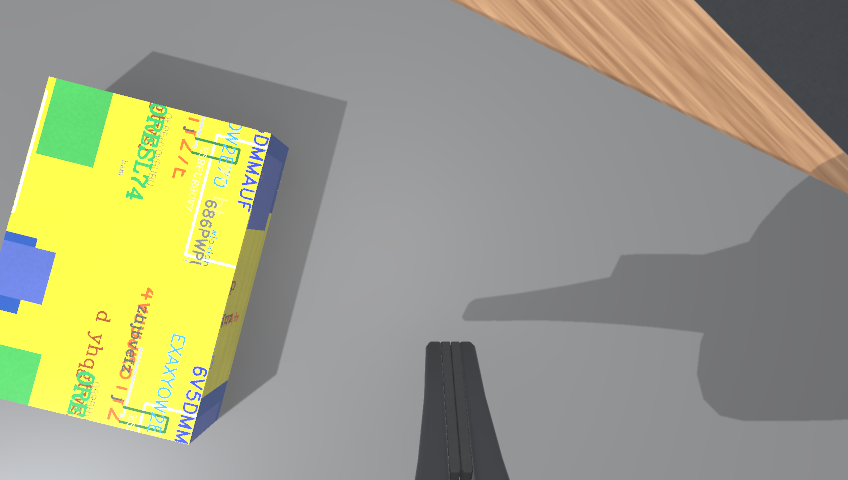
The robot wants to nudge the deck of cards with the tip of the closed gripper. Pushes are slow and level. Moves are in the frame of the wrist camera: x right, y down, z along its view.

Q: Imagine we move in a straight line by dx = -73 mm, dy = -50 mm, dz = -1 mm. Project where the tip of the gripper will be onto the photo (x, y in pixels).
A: (180, 163)

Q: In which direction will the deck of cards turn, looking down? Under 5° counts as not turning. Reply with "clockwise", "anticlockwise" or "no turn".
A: anticlockwise
